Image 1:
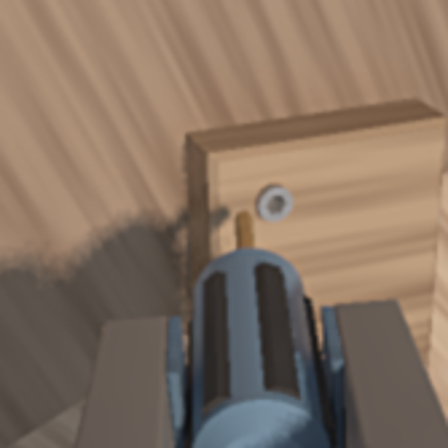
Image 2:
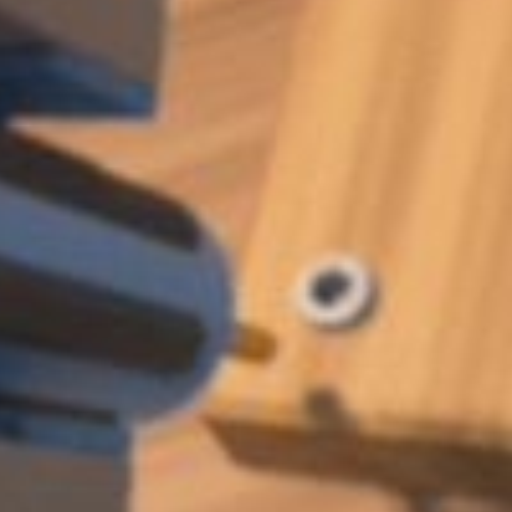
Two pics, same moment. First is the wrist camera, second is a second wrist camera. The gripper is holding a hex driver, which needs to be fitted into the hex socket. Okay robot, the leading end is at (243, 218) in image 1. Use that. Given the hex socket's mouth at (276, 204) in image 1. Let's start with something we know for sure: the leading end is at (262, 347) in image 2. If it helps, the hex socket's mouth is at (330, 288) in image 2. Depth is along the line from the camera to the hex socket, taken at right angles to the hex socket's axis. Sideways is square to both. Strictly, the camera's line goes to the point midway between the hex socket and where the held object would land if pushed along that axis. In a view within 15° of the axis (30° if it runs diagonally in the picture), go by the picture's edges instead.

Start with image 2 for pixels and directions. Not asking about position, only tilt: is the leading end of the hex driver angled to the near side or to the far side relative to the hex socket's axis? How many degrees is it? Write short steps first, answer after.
Leading end at (262, 347)
50 mm back along its center line: (30, 282)
If it were straight, that would be at (80, 52)
The difference has a component of 149.1 px to the near side
At about 11.51 px/mm, that's 149.1 / 11.51 = 13.0 mm
Its back end leans asin(13.0 / 50) = 15° that way, so its leading end points to the far side
Final answer: 15° to the far side
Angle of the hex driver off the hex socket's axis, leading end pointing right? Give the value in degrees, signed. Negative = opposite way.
13
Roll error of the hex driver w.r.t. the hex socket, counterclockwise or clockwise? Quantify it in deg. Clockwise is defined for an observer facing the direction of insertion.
Unclear from this view: probably between 15° clockwise and 21° counterclockwise. I'd look again from closer, or from another side.
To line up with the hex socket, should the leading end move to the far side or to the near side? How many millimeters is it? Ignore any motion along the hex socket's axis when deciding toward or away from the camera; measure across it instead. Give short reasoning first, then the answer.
Image 2: leading end at (262, 347), hex socket at (330, 288)
Image 1: leading end at (243, 218), hex socket at (276, 204)
Let g be the gap along the axis, d the offset away from image 2's camera, and s the offset to the right in image 2
s ≈ -8.0 mm
In image 2 it looks -1.8 mm out along the axis: 0.5 g + 0.87 d + 0.03 s = -1.8
In image 1 it looks 6.0 mm across the axis (down is positive): -1.0 d + 0.06 s = 6.0
Solving: g = 8.2 mm, d = -6.5 mm
Final answer: 6.5 mm to the far side
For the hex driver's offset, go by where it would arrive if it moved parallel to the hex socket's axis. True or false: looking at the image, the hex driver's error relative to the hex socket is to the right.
False
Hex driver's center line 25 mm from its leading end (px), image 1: (247, 276)
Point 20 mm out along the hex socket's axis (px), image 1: (318, 244)
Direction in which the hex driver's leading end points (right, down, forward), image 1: [-0.01, -0.51, 0.86]
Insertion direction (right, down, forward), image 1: [-0.35, -0.47, 0.81]
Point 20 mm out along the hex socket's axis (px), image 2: (276, 185)
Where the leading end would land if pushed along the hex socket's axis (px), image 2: (285, 383)
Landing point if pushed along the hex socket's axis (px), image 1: (228, 202)
